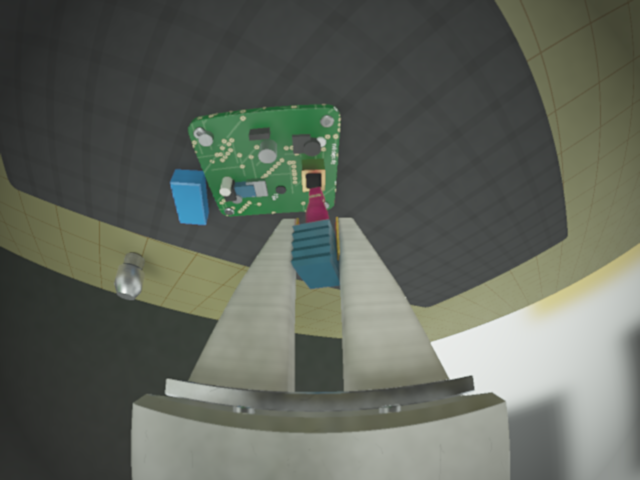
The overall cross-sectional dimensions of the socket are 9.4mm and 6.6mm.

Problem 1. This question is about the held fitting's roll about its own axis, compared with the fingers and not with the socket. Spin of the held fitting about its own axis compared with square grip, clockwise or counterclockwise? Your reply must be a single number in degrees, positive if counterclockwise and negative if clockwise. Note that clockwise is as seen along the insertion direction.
14

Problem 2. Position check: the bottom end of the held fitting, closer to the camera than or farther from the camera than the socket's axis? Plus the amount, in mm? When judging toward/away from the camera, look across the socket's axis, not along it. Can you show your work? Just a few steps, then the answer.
Leading end at [317, 193], socket at [313, 180]
Gap along the axis ≈ 3.0 mm
Pushed straight in, it lands at [316, 189]
Its miss has a component of 8.4 px farther from the camera
Scale that way ≈ 1.57 px/mm
Offset = 8.4 / 1.57 = 5.4 mm
So: Farther, 5.4 mm

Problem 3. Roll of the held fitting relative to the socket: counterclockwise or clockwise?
Counterclockwise

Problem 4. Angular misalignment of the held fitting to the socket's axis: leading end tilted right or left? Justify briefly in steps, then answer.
Leading end at [317, 193]
30 mm back along its center line: [318, 251]
If it were straight, that would be at [322, 251]
The difference has a component of 3.7 px left
At about 2.62 px/mm, that's 3.7 / 2.62 = 1.4 mm
Its tail end leans asin(1.4 / 30) = 3° that way, so its leading end points right
So: Right
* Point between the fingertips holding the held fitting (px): [317, 222]
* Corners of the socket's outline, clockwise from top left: [305, 173], [321, 172], [321, 188], [306, 188]
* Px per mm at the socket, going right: 2.3
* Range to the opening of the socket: 11.6 cm
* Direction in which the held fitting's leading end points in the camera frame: [-0.04, -0.84, 0.54]
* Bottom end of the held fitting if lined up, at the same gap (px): [314, 185]
